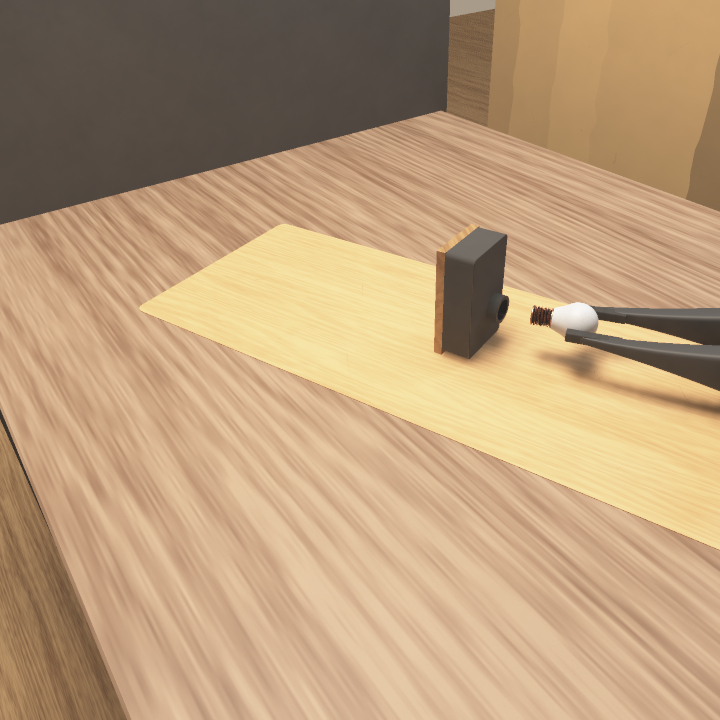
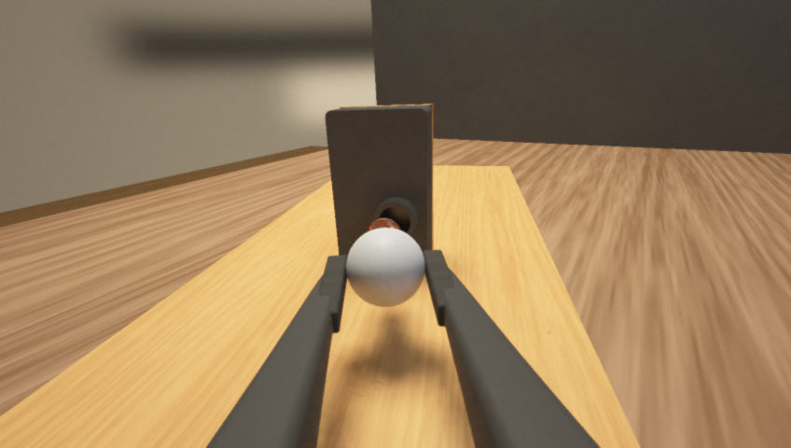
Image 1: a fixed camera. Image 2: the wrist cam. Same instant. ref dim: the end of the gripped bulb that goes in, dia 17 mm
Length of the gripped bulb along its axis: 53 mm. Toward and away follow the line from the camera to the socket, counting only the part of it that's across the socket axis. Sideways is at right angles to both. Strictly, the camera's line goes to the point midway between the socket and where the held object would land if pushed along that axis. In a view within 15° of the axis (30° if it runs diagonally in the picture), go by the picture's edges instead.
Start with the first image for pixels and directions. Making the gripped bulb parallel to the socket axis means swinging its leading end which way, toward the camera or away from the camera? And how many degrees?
Away, 12°
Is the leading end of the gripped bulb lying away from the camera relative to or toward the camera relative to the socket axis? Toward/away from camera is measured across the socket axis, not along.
Toward
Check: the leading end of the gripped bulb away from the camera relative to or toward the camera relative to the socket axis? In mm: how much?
Toward, 2.2 mm
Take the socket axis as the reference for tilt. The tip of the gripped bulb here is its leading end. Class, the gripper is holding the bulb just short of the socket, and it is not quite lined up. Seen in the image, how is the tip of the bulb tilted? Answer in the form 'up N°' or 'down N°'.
down 7°
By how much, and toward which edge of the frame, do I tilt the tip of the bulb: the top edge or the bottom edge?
7° toward the top edge
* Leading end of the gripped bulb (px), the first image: [531, 314]
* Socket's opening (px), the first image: [502, 309]
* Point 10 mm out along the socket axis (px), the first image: [513, 313]
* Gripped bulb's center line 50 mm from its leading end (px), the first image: [594, 325]
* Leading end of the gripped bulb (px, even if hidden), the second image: [383, 233]
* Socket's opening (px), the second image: [394, 222]
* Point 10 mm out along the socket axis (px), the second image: [390, 228]
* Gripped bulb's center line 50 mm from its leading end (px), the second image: [386, 283]
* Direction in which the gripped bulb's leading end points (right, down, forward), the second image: [-0.05, -0.35, 0.93]
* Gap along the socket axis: 26.0 mm
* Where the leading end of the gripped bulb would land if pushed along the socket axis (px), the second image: [394, 216]
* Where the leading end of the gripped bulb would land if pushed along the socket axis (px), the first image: [503, 306]
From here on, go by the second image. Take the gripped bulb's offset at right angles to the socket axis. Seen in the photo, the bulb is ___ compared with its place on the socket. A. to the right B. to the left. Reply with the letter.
B
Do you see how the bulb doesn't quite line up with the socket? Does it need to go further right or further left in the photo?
It needs to go further right.
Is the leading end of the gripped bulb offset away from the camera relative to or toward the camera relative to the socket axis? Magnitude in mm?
Toward, 3.3 mm
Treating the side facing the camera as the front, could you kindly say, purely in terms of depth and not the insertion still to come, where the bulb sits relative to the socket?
In front of it
